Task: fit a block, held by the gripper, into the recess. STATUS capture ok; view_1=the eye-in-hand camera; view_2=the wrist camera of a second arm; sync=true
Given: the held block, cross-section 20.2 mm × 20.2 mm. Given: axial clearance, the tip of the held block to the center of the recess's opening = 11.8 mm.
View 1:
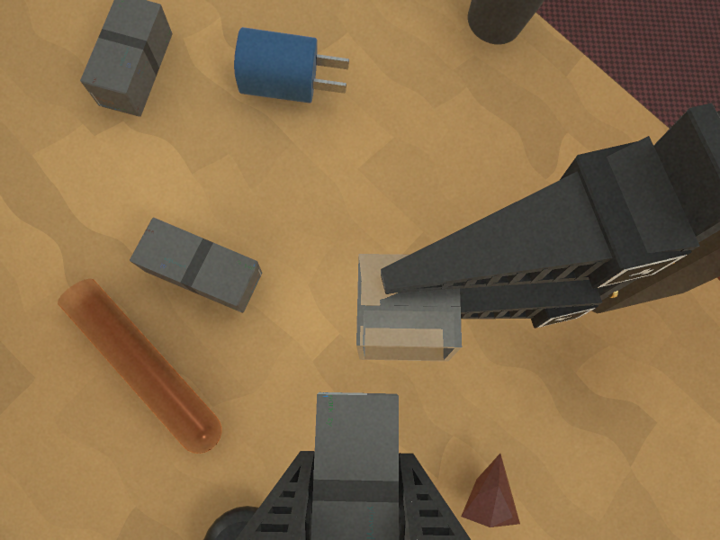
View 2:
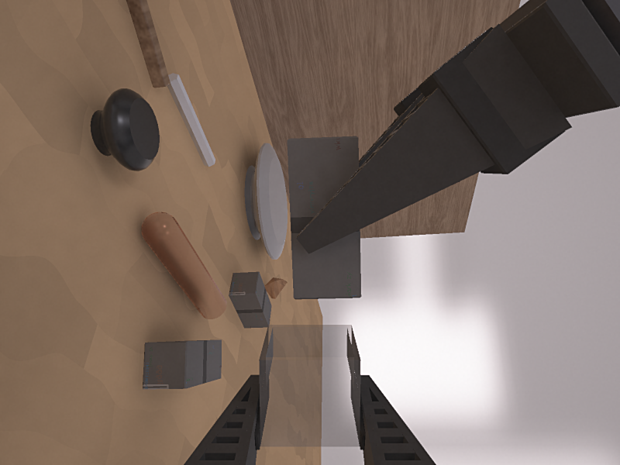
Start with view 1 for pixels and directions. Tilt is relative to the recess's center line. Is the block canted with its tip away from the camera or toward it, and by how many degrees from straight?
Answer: Tip toward the camera, 2°

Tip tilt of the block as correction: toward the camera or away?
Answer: As correction, the tip should be tilted 2° away from the camera.

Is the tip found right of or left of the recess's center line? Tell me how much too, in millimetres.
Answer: Left, 13 mm

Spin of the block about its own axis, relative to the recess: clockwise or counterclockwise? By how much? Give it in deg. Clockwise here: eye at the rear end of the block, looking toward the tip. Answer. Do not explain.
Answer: Clockwise, 2°

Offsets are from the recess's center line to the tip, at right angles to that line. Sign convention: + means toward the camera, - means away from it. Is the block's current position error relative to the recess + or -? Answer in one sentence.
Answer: The error is +.

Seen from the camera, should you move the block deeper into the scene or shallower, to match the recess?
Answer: Deeper
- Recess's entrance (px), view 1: [406, 354]
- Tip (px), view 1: [357, 394]
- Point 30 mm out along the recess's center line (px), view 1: [406, 467]
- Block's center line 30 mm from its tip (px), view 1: [355, 517]
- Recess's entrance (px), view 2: [310, 340]
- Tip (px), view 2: [327, 290]
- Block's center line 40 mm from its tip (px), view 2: [323, 163]
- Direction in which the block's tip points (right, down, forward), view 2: [0.03, 0.99, 0.14]
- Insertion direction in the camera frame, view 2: [0.00, 0.99, 0.14]
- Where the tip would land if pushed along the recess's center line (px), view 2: [327, 325]
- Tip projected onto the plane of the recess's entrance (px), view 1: [359, 350]
